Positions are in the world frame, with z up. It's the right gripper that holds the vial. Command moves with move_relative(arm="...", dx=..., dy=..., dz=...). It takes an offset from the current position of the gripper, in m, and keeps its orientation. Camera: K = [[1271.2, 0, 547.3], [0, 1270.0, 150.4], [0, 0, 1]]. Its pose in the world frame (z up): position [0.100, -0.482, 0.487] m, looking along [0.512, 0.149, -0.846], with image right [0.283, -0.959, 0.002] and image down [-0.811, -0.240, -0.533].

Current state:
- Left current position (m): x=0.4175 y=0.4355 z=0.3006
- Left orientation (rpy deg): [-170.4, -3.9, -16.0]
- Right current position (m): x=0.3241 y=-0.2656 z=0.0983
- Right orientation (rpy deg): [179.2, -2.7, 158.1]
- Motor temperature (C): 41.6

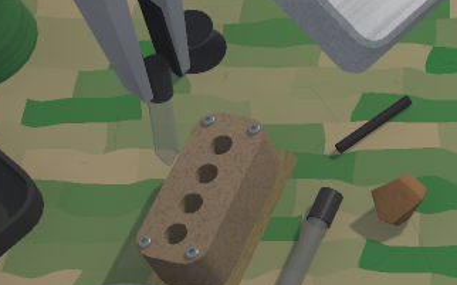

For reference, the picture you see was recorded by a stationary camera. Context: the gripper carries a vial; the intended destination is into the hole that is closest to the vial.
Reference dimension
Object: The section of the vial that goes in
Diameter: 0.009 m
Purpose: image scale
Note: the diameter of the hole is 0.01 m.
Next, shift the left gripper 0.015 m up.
move_relative(arm="left", dx=0.0000, dy=0.0000, dz=0.0150)
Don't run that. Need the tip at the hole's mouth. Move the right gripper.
move_relative(arm="right", dx=-0.0026, dy=-0.0045, dz=-0.0251)
